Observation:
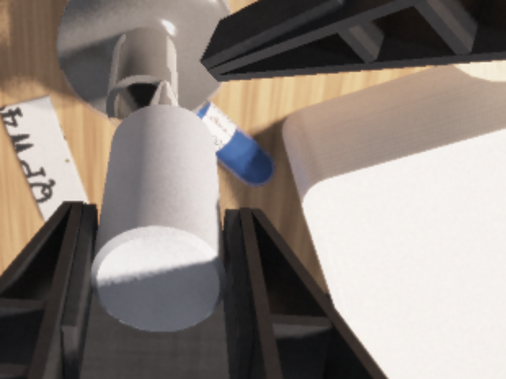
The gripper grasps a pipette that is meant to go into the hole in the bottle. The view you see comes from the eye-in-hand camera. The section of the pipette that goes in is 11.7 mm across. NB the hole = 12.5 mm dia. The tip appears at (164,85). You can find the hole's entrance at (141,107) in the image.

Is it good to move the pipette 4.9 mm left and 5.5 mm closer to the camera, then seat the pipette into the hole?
No. That move goes the wrong way. Move the pipette 4.9 mm left and 5.5 mm farther from the camera. Then push it straight in.
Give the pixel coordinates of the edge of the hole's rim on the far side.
(141,132)
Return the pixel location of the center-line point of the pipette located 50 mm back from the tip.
(160,213)
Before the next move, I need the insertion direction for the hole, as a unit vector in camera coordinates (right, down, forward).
[0.12, -0.53, 0.84]
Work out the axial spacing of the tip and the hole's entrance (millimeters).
0.2 mm
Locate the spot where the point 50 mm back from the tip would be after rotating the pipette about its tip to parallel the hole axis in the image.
(165,216)
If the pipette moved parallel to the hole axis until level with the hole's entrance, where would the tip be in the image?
(164,85)
